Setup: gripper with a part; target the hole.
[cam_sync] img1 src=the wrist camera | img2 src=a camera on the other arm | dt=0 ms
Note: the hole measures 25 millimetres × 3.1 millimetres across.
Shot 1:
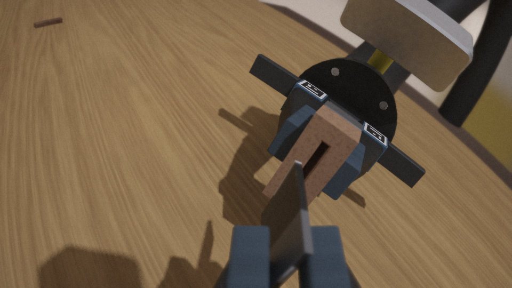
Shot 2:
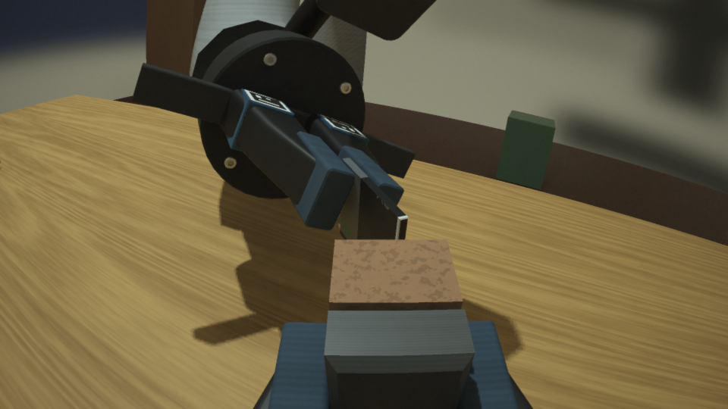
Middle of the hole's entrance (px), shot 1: (306, 170)
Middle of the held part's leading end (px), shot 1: (280, 190)
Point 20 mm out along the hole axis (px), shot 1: (289, 196)
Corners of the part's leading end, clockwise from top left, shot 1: (295, 159), (301, 162), (266, 215), (261, 213)
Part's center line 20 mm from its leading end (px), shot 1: (281, 240)
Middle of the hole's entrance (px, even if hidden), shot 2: (386, 324)
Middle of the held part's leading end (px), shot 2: (398, 263)
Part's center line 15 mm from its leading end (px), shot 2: (369, 228)
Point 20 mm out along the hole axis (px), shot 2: (382, 257)
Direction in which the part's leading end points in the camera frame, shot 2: [0.41, 0.48, -0.77]
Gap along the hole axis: 18.7 mm
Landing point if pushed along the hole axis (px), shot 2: (404, 326)
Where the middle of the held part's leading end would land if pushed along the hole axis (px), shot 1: (297, 166)
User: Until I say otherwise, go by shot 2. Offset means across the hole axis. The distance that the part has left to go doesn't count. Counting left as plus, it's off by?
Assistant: -3.3 mm
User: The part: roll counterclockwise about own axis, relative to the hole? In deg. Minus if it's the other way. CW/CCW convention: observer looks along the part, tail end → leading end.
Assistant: 3
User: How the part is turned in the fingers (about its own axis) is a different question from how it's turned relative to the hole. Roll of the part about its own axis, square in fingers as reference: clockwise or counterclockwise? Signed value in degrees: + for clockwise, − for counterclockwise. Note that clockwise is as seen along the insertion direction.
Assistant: 24
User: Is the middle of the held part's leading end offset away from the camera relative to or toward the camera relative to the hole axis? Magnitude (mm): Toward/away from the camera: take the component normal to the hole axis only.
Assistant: Away, 1.2 mm
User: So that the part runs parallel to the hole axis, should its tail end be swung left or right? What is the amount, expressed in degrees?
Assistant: Right, 24°
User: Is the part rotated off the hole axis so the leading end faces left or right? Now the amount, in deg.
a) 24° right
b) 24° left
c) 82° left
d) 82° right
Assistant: a
